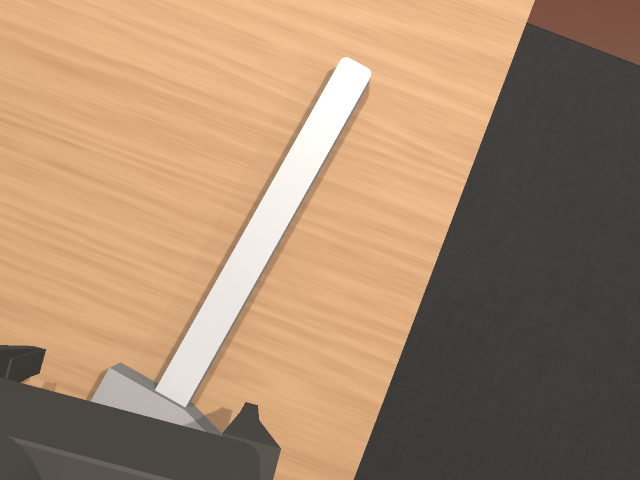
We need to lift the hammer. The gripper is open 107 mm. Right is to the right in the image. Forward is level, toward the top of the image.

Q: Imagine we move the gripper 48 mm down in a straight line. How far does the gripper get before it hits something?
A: About 37 mm
